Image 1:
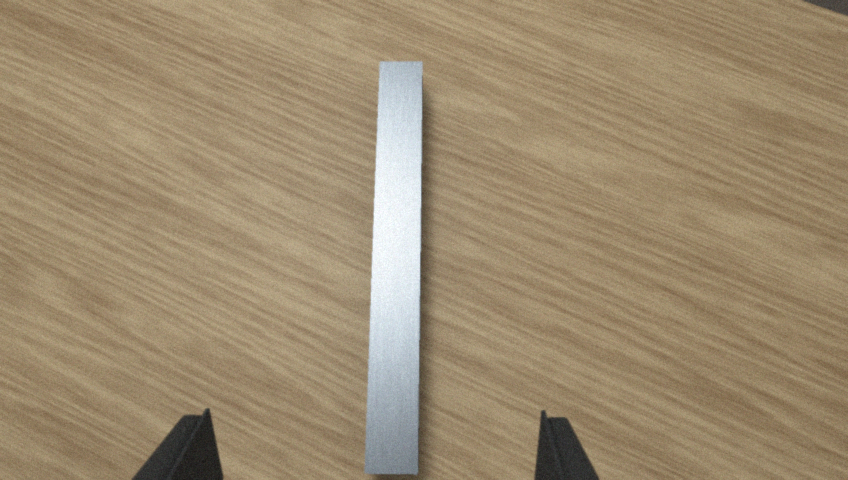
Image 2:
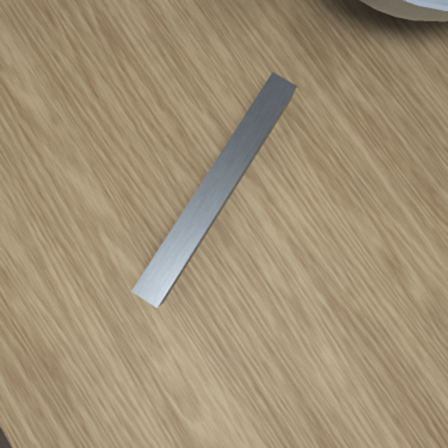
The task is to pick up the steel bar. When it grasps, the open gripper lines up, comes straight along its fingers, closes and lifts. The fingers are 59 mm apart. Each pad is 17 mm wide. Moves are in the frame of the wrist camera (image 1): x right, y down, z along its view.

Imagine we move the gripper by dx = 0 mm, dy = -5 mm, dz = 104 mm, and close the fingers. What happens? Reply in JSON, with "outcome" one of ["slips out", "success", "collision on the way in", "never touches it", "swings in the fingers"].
{"outcome": "success"}

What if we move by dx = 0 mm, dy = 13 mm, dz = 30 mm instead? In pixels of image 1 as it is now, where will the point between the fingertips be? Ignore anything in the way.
(387, 452)

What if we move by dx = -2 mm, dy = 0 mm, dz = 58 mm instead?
(386, 370)
